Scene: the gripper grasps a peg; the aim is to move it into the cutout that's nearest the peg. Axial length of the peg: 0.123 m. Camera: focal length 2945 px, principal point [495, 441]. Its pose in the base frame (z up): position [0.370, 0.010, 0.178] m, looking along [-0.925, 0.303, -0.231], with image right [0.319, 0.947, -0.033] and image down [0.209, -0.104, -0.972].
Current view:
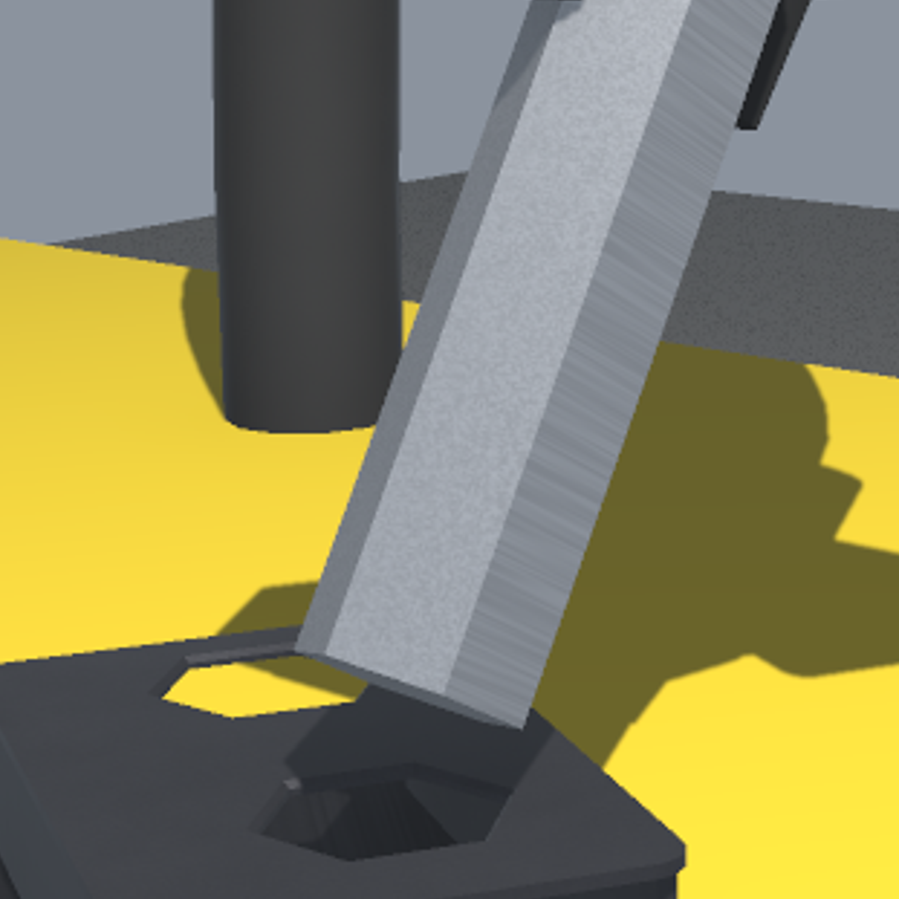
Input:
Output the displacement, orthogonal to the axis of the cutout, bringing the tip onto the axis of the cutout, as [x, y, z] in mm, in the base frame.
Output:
[0.4, -4.3, 0.0]
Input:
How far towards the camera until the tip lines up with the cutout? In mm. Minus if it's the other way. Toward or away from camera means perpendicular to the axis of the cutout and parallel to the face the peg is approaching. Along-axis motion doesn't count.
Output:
+1.6
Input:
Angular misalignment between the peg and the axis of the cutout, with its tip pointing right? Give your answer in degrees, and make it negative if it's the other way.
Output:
-22
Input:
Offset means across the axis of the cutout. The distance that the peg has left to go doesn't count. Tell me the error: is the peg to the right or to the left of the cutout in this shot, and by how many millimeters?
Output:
To the right, 4.0 millimeters
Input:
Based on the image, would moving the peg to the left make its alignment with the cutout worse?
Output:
No
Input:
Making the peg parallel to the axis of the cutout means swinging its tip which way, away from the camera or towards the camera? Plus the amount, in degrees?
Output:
Away, 21 deg
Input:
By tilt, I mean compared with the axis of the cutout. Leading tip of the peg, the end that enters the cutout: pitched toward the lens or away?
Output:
Toward the lens
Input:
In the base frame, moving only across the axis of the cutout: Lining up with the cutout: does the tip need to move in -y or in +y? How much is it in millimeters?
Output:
-y, 4.3 mm
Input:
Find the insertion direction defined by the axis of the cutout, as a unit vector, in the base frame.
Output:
[0.00, 0.00, -1.00]
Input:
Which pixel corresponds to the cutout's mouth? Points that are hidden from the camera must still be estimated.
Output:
[382, 809]
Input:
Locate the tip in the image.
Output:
[406, 689]
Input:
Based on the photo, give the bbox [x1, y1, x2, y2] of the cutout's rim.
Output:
[258, 766, 505, 855]
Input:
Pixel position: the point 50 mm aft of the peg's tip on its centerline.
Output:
[528, 350]
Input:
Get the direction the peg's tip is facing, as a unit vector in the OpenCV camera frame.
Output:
[-0.33, 0.93, -0.14]
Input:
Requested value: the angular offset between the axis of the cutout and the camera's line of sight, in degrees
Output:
70 deg
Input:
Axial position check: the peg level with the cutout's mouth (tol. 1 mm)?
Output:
No
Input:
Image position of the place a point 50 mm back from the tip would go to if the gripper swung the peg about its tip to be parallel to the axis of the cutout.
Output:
[391, 330]
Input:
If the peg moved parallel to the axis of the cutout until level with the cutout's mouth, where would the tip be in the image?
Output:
[411, 804]
